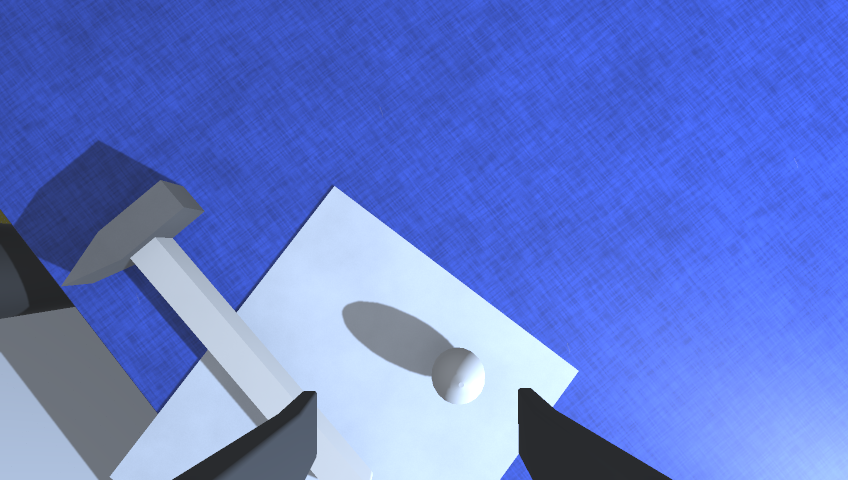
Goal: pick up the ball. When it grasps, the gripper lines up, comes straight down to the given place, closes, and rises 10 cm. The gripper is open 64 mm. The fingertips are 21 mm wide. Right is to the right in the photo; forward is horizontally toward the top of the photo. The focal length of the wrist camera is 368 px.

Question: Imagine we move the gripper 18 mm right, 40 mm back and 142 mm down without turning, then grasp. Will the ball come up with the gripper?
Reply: Yes.

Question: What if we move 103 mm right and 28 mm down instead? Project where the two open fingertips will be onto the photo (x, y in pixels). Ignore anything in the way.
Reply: [595, 389] and [753, 387]

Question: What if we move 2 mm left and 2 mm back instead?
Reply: [309, 432] and [511, 429]
